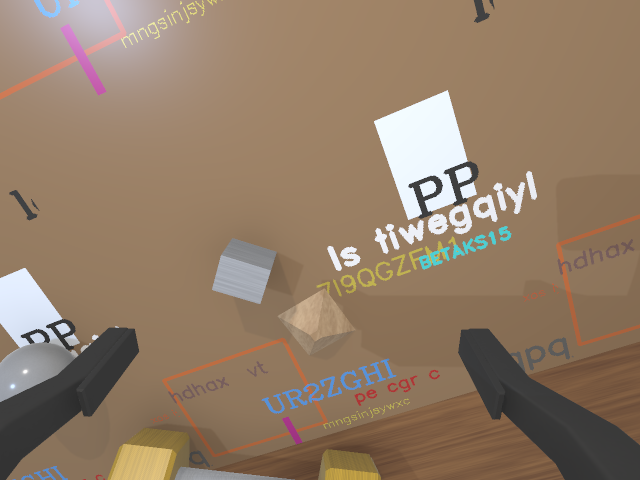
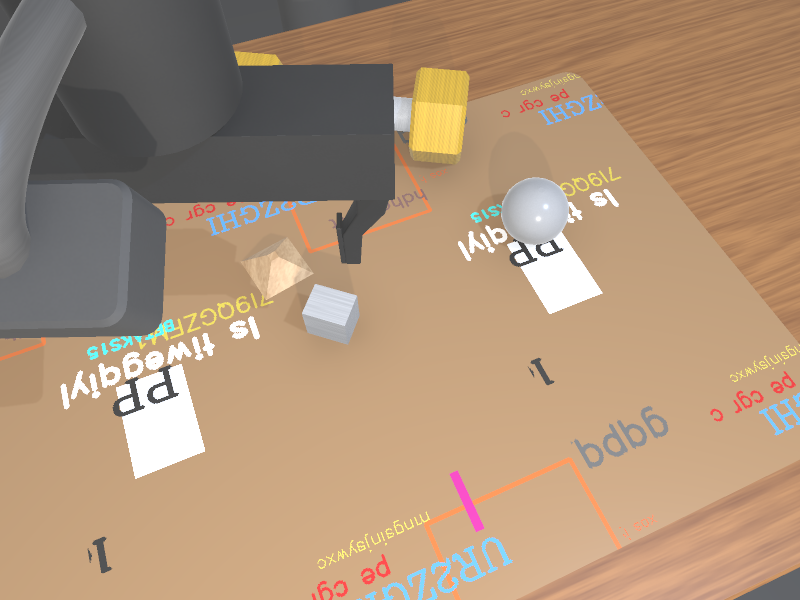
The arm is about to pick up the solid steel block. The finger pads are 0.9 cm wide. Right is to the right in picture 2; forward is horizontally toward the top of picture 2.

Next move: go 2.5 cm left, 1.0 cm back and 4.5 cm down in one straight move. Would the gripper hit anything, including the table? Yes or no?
No
